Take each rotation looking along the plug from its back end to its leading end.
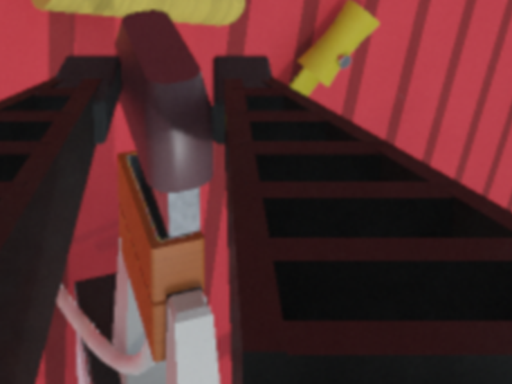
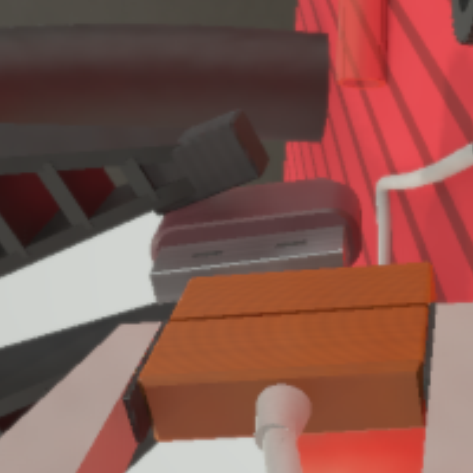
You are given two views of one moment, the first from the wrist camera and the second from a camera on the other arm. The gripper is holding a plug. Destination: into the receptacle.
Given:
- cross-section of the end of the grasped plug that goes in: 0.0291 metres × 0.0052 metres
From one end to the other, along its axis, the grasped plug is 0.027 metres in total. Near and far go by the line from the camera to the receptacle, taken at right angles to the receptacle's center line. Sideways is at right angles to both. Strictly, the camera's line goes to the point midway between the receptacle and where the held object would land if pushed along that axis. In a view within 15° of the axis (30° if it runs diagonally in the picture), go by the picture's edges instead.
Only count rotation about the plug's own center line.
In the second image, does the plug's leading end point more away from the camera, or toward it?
toward
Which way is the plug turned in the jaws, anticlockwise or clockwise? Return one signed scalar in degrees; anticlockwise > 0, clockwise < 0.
18
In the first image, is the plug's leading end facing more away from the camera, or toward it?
away
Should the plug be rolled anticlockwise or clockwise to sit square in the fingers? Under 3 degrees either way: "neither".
clockwise
